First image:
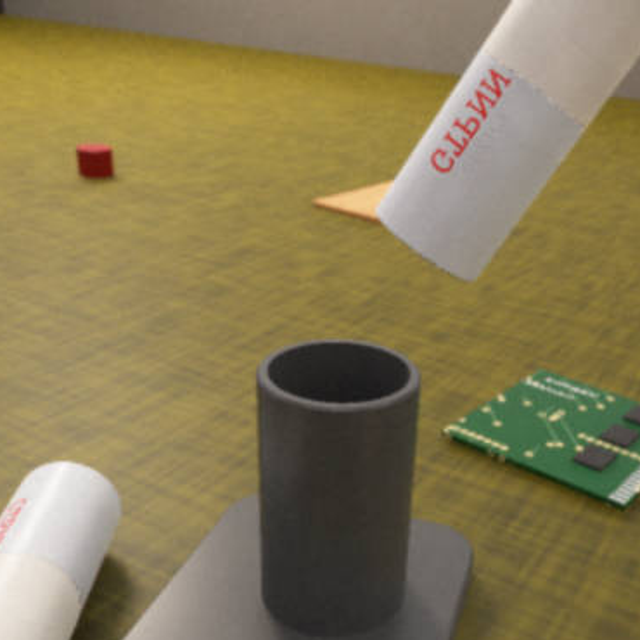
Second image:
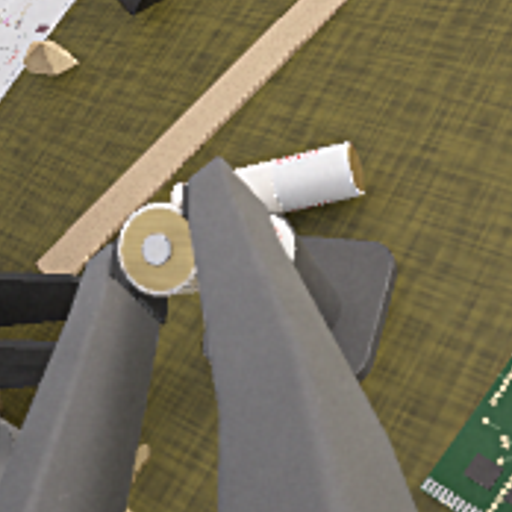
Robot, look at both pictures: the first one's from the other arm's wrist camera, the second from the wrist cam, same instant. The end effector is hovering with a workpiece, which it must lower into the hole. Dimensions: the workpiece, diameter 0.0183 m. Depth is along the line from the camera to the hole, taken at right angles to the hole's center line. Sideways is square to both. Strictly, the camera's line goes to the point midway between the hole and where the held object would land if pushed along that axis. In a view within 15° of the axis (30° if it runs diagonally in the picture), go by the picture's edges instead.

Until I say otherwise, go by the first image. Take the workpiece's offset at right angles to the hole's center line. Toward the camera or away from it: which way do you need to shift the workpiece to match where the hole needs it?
Toward
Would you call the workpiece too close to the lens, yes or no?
No
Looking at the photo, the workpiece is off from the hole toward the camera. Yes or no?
No
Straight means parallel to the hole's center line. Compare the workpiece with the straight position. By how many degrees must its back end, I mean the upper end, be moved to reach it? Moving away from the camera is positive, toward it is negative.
-3.6°
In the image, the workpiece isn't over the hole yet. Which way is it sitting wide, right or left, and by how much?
Right, 11.8 mm
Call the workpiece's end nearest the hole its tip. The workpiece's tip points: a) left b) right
a
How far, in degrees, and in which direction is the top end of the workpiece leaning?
30.8° to the right
